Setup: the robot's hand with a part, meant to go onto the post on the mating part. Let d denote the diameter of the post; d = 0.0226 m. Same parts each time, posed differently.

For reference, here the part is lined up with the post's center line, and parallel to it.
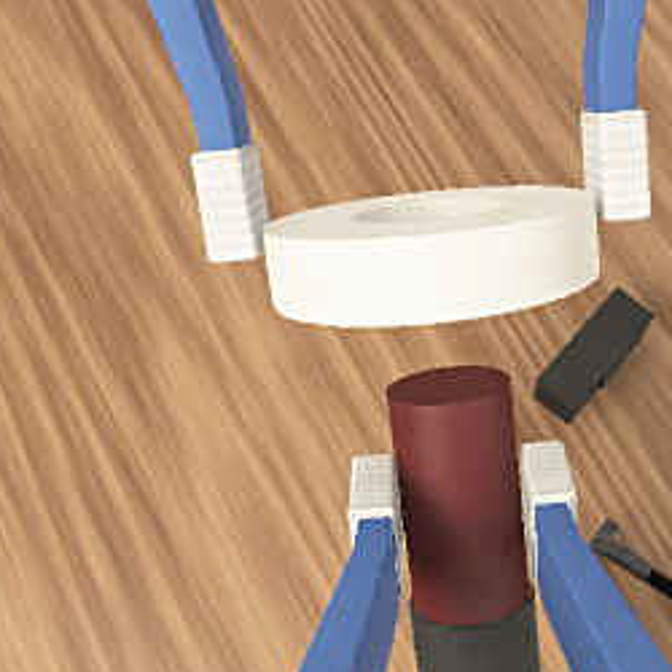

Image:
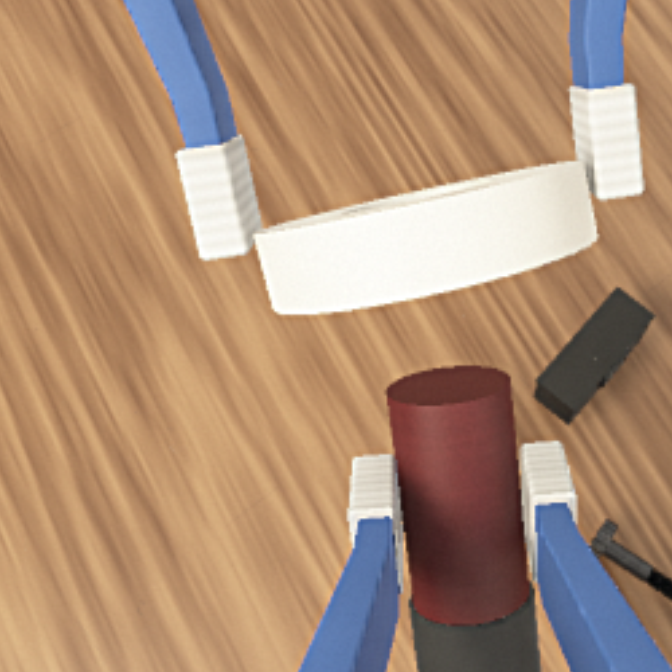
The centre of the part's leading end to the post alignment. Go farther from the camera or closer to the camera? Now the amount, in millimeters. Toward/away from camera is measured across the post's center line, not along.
farther, 2 mm
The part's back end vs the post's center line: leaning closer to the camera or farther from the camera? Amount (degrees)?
farther, 4°
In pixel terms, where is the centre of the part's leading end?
[436, 271]
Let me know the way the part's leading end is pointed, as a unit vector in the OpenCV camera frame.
[0.21, 0.95, 0.21]

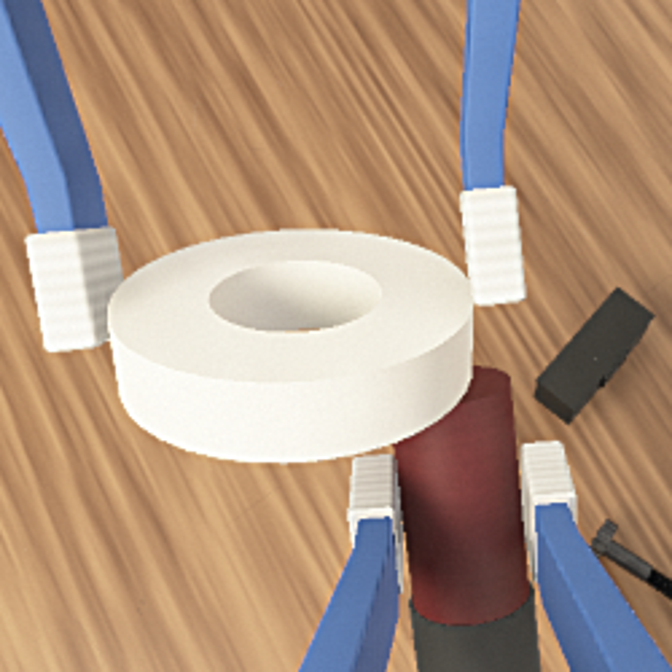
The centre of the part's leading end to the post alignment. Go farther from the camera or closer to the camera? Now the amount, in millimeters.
farther, 10 mm
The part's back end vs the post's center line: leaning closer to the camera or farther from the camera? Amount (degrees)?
closer, 13°
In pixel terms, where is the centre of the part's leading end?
[301, 366]
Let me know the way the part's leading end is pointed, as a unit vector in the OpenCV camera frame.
[-0.04, 0.88, 0.48]

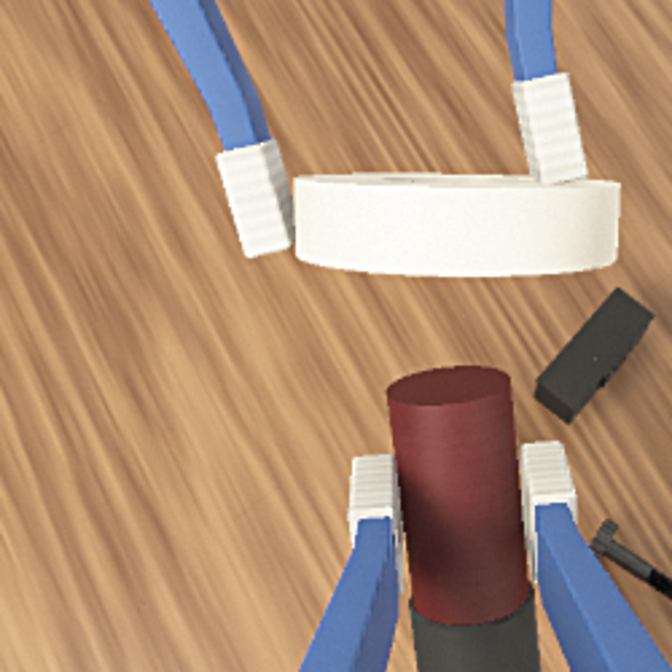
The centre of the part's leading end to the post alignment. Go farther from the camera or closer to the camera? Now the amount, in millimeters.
closer, 4 mm
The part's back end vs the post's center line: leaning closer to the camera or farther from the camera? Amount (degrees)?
farther, 3°
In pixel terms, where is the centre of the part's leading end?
[457, 254]
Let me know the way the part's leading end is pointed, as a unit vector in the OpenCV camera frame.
[-0.02, 0.98, 0.22]

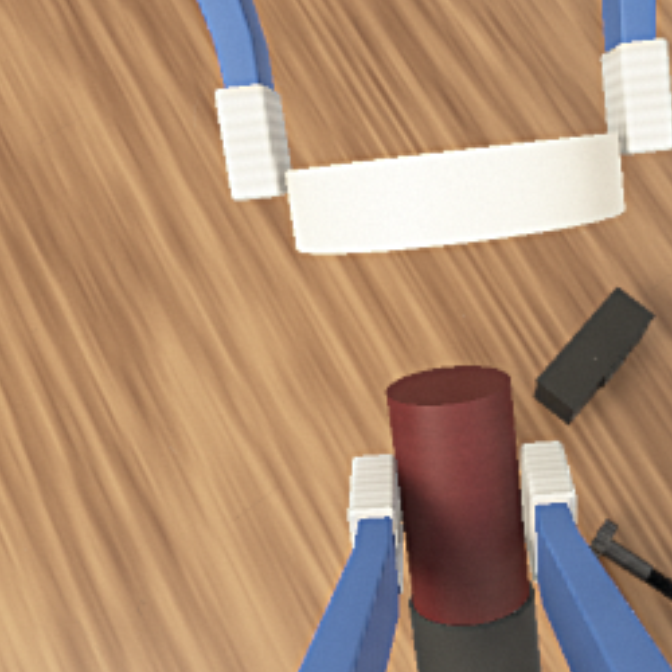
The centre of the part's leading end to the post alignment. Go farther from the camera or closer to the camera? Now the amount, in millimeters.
closer, 1 mm
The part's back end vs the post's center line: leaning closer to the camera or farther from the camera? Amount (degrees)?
farther, 4°
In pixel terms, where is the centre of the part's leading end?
[461, 229]
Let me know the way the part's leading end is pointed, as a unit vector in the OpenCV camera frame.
[0.11, 0.97, 0.21]

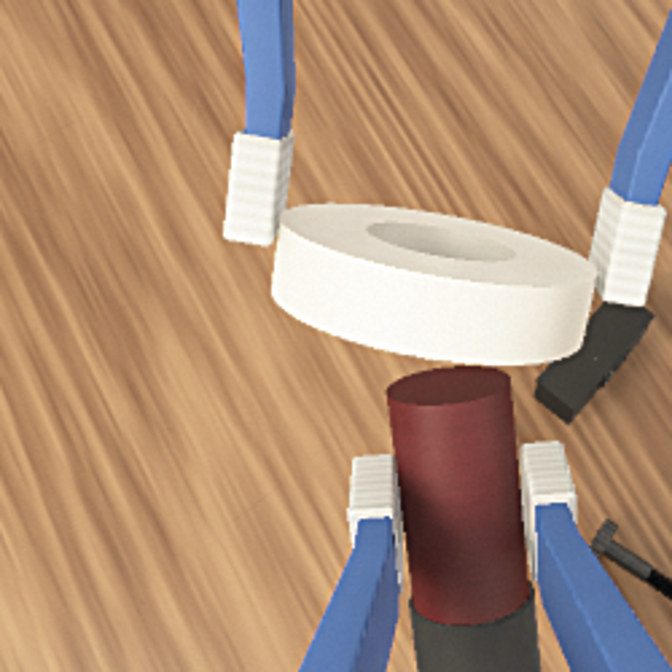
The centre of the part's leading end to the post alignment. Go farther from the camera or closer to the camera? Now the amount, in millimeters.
closer, 5 mm
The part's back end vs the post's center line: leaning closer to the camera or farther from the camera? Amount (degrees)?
closer, 2°
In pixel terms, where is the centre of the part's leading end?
[429, 311]
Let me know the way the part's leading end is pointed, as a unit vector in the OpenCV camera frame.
[-0.18, 0.94, 0.29]
